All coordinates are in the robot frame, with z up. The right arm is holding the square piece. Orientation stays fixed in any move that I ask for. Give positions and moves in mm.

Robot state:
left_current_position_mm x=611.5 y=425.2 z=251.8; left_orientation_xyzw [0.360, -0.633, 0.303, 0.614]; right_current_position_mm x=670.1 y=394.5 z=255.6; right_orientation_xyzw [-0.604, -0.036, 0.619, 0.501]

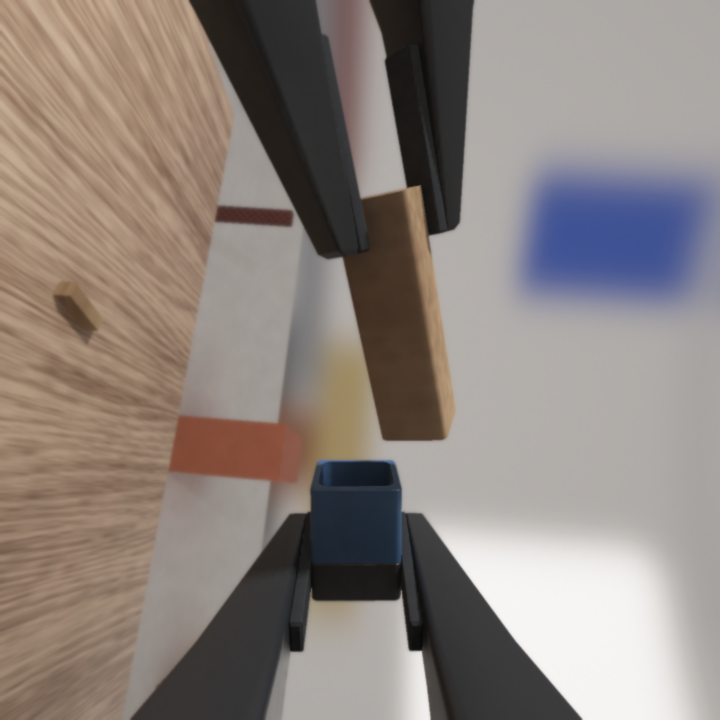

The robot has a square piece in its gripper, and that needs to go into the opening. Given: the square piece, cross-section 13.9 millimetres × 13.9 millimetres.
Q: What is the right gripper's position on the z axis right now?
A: 255.6 mm
